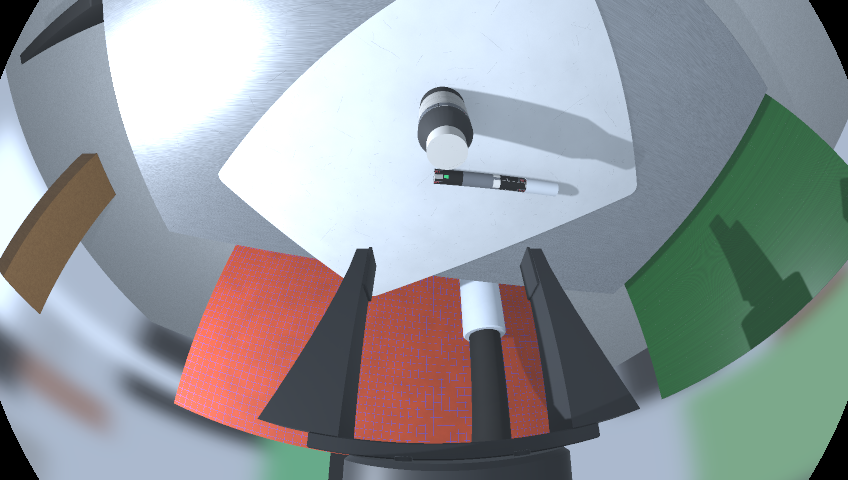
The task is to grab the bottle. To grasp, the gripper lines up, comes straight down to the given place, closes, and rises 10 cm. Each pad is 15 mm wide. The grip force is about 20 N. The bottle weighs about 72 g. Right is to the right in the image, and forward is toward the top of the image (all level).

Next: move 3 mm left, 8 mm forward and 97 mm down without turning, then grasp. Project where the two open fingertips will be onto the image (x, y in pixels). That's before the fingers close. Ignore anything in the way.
[388, 148] and [490, 149]

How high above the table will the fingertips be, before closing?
68 mm

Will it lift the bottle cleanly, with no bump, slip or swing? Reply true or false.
true

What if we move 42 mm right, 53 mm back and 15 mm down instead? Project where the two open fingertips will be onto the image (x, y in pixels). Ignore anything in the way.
[449, 289] and [552, 286]

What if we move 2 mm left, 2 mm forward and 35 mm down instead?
[378, 208] and [506, 208]

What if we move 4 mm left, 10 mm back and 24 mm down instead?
[376, 236] and [504, 236]

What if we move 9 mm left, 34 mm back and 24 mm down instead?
[371, 260] and [488, 261]
